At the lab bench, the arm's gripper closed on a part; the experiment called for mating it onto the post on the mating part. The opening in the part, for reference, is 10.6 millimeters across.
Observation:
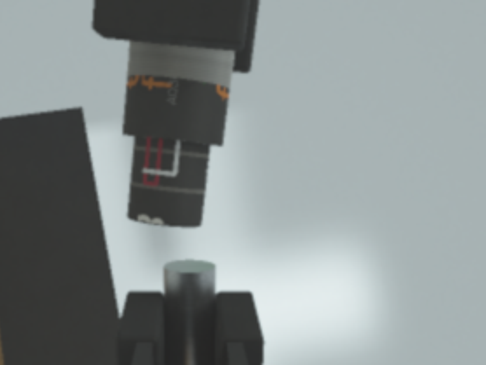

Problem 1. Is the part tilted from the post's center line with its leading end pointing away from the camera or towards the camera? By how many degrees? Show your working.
If it were straight, the part would be seen about 80° from end-on
It's seen about 84° from end-on
Its back end leans 84 - 80 = 4° away from the camera, so its leading end points towards the camera
Answer: 4° towards

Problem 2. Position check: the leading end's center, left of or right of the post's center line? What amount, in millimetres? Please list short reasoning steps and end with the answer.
Leading end at (164, 222), post at (189, 265)
Gap along the axis ≈ 7.9 mm
Pushed straight on, it lands at (164, 263)
Its miss has a component of 25.0 px left
Scale that way ≈ 5.35 px/mm
Offset = 25.0 / 5.35 = 4.7 mm
Answer: 4.7 mm left

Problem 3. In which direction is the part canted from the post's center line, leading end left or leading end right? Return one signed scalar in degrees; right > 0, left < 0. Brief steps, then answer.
Leading end at (164, 222)
20 mm back along its center line: (175, 110)
If it were straight, that would be at (162, 109)
The difference has a component of 12.8 px right
At about 5.66 px/mm, that's 12.8 / 5.66 = 2.3 mm
Its back end leans asin(2.3 / 20) = 7° that way, so its leading end points left
Answer: -7

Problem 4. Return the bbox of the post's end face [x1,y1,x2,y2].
[163, 259, 215, 272]

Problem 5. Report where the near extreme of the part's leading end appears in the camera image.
(163, 226)

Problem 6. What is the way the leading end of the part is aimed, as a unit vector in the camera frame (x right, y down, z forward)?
[-0.11, 0.97, 0.22]

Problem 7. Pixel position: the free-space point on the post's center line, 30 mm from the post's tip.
(189, 96)

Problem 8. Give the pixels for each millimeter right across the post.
5.4
